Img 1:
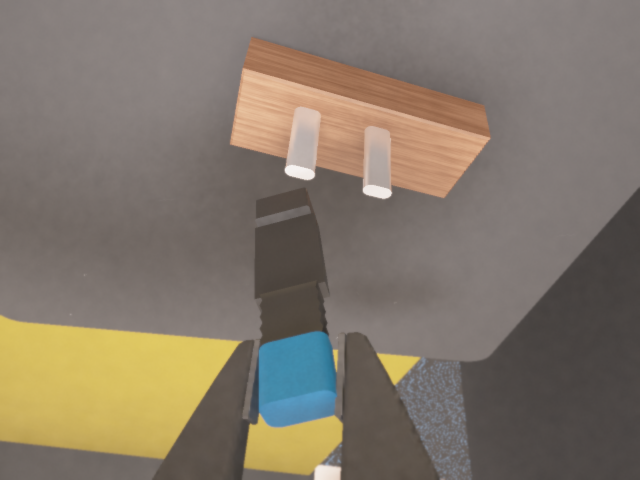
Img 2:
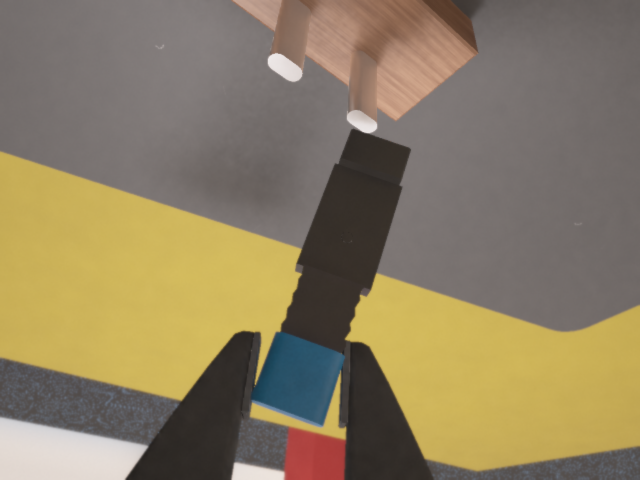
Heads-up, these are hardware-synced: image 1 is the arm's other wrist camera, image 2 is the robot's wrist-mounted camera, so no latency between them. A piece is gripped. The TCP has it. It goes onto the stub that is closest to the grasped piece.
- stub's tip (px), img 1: (299, 172)
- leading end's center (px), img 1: (285, 208)
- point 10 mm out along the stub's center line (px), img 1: (297, 193)
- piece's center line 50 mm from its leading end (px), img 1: (293, 314)
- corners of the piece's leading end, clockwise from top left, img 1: (254, 199), (305, 186), (315, 215), (266, 228)
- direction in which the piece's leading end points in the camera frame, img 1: [-0.10, -0.63, 0.77]
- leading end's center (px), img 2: (376, 150)
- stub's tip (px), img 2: (362, 121)
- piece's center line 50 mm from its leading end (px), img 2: (324, 302)
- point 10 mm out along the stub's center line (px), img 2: (361, 143)
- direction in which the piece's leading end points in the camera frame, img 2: [0.32, -0.86, 0.41]
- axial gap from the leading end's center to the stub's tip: 14.5 mm
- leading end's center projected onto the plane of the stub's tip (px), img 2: (377, 118)
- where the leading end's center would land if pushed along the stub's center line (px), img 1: (290, 178)
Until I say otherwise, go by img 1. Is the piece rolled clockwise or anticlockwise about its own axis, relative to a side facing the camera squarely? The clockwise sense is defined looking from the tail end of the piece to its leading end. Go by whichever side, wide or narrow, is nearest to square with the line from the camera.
anticlockwise
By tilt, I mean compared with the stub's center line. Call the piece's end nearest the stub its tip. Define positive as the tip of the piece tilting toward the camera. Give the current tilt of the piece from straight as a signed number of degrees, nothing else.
-16
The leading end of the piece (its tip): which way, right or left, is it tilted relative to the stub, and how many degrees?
Left, 7°
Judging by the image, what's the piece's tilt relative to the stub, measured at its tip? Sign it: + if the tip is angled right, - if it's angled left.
-7°
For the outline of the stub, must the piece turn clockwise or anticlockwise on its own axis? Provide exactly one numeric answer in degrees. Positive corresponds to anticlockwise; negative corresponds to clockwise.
-30
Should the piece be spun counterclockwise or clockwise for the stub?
Clockwise
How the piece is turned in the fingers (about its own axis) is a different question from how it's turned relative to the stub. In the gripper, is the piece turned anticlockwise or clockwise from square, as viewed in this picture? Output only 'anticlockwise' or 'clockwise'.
clockwise
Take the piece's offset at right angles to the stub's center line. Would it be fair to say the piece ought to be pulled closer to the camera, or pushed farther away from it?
pulled
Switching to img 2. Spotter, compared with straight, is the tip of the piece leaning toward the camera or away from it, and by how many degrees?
Toward the camera, 9°
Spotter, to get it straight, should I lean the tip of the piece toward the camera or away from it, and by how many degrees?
Away from the camera, 9°
